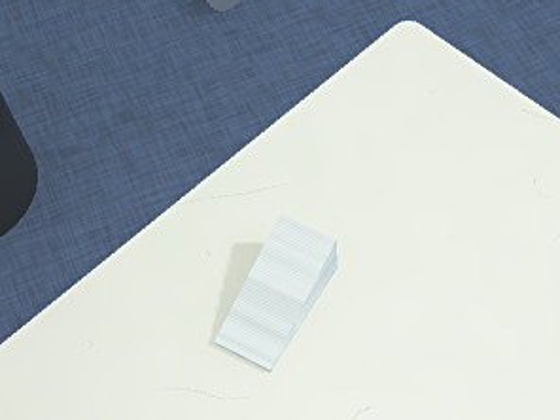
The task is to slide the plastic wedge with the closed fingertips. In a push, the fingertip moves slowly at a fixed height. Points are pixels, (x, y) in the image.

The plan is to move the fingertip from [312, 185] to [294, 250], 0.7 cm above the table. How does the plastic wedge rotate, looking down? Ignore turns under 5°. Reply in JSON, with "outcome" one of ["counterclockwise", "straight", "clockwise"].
{"outcome": "straight"}
